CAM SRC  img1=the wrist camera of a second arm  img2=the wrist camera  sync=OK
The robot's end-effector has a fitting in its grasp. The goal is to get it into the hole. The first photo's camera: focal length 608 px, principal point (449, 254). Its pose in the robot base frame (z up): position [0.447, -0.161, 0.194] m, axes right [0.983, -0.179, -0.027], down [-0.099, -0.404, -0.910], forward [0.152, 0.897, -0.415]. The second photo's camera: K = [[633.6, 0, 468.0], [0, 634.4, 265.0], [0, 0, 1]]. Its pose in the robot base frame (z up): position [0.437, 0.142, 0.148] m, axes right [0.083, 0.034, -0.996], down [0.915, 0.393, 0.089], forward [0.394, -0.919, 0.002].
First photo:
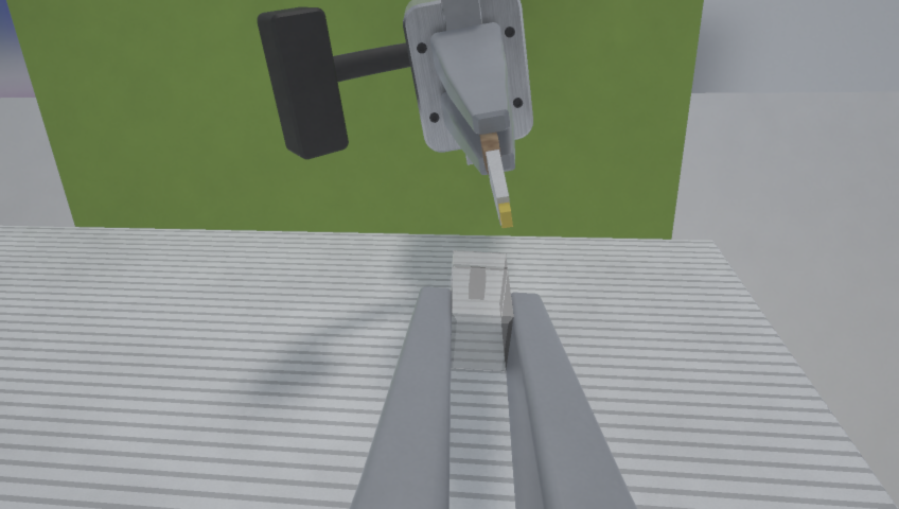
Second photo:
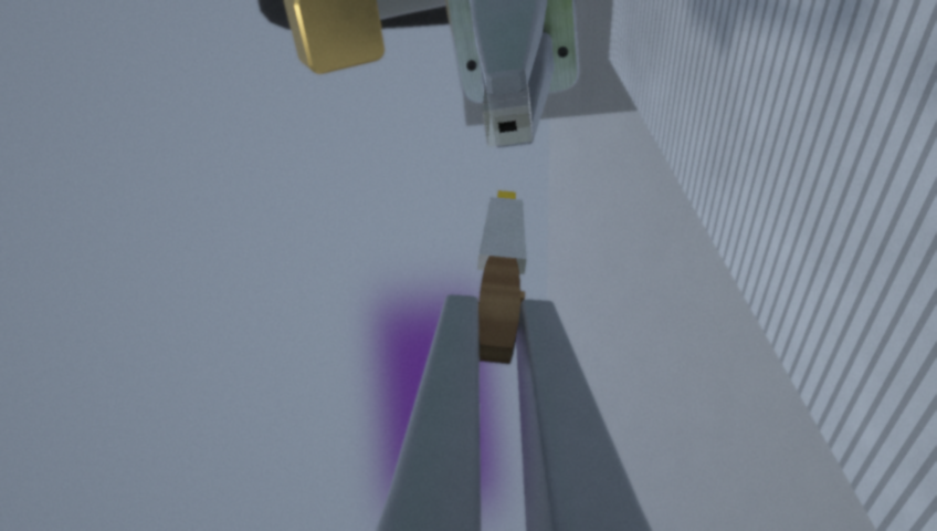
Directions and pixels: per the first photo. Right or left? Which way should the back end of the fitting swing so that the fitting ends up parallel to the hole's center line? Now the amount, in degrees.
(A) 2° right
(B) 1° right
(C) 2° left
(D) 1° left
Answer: A
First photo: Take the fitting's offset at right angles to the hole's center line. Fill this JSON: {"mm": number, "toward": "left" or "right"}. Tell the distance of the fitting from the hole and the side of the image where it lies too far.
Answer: {"mm": 8, "toward": "right"}
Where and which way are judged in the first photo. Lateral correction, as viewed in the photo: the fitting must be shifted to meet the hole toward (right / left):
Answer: Left
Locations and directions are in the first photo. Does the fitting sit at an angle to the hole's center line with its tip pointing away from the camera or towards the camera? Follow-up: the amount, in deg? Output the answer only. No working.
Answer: 1° away
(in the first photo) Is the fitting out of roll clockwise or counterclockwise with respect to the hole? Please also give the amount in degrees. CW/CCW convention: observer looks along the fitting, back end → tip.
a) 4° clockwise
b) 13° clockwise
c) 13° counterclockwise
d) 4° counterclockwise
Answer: b
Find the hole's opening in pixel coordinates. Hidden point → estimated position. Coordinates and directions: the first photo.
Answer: (476, 276)
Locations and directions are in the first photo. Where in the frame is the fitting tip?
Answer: (506, 219)
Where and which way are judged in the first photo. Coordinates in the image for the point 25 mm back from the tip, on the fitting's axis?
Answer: (497, 179)
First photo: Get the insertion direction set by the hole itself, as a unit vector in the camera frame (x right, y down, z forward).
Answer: [-0.02, 0.51, -0.86]
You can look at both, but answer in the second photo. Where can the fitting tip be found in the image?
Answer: (506, 195)
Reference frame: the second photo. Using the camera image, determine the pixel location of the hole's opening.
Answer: (507, 126)
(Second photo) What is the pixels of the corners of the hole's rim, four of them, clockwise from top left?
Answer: (497, 122), (516, 120), (517, 130), (499, 133)
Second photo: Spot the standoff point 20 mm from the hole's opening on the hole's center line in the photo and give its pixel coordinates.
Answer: (506, 156)
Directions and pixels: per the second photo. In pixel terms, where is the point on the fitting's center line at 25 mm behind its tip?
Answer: (503, 243)
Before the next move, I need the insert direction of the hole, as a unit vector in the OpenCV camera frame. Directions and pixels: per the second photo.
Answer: [0.06, -0.57, 0.82]
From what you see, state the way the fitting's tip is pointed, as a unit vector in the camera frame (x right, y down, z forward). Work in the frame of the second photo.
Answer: [0.08, -0.54, 0.84]
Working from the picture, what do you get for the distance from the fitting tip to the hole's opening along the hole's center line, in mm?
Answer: 26
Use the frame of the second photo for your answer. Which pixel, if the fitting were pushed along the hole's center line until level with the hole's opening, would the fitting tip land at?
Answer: (507, 153)
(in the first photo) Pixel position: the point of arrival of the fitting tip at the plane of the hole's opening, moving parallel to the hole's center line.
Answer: (514, 275)
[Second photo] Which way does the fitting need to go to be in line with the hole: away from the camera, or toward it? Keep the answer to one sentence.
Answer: It needs to go toward the camera.
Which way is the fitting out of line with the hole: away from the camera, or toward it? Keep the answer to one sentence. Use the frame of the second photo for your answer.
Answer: It is out of line away from the camera.
